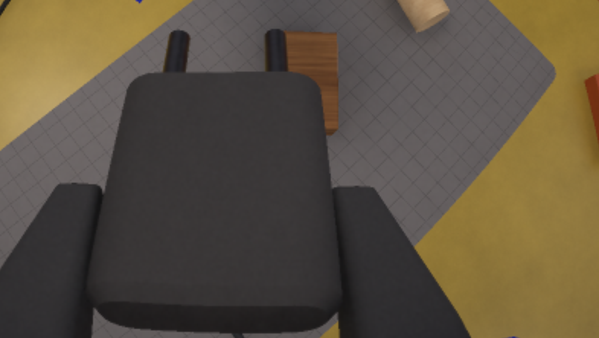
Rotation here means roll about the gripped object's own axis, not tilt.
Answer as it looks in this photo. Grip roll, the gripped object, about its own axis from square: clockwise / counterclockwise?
Counterclockwise

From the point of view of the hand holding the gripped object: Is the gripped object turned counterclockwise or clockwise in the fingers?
Counterclockwise
